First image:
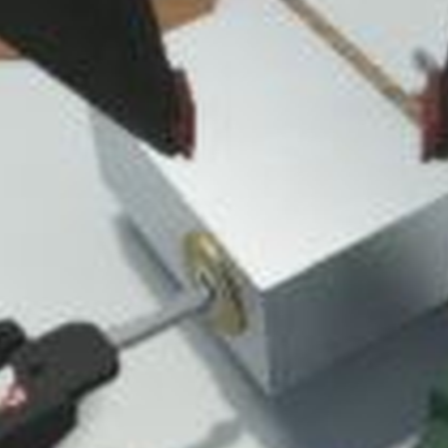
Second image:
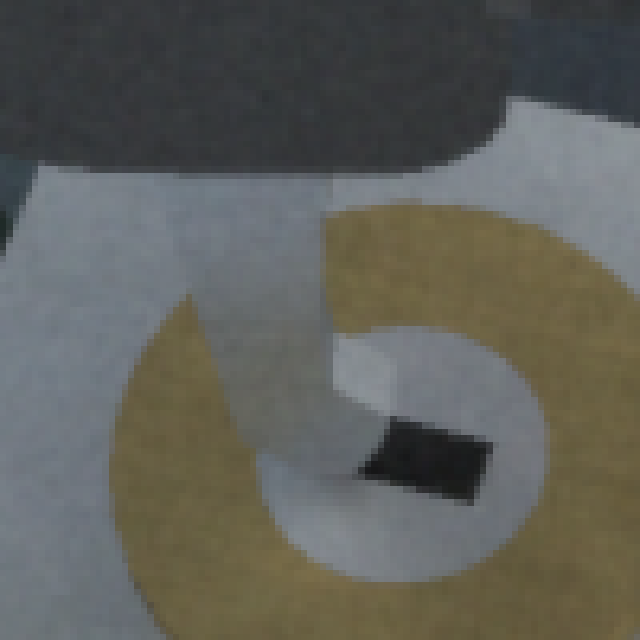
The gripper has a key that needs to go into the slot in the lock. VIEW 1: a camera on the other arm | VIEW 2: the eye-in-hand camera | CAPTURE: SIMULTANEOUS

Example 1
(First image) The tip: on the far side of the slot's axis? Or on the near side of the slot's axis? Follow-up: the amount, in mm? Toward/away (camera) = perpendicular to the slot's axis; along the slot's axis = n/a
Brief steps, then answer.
The first image: tip at x=210, y=293, slot at x=209, y=286
The second image: tip at x=332, y=446, slot at x=403, y=454
Let g be the gap along the axis, d the offset away from the first image's camera, and s the offset downward in the first image
s ≈ 1.5 mm
In the first image it looks 0.5 mm out along the axis: 0.96 g + 0.28 d = 0.5
In the second image it looks -3.0 mm across the axis (right is positive): 0.91 d - 0.41 s = -3.0
Solving: g = 1.3 mm, d = -2.6 mm
So: Near side, 2.6 mm
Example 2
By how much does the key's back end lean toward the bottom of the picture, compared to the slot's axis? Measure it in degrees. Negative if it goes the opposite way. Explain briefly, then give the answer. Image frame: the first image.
Tip at x=210, y=293
30 mm back along its center line: x=94, y=349
If it were straight, that would be at x=95, y=352
The difference has a component of 3.1 px toward the top of the picture
At about 4.54 px/mm, that's 3.1 / 4.54 = 0.7 mm
Its back end leans asin(0.7 / 30) = 1° that way, so its tip points toward the bottom of the picture
So: -1
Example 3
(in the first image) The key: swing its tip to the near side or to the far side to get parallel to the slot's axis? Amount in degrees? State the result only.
Near side, 2°
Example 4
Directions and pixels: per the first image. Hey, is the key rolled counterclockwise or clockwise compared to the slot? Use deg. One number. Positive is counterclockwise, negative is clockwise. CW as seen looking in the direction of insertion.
+14
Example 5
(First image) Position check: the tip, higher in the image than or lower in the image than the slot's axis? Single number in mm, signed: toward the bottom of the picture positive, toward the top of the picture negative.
+1.5
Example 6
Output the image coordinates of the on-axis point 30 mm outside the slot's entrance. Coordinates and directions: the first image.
x=95, y=344
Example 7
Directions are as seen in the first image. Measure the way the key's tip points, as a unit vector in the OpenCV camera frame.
[0.82, -0.39, 0.41]
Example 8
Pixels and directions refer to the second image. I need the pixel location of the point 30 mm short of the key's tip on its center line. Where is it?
x=226, y=84
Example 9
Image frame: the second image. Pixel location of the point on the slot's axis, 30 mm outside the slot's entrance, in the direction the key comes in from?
x=323, y=70
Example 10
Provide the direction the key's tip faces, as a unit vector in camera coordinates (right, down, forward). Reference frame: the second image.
[0.02, 0.36, 0.93]
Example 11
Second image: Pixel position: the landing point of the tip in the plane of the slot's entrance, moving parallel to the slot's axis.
x=336, y=460
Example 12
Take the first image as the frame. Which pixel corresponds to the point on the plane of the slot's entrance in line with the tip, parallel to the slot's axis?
x=214, y=290
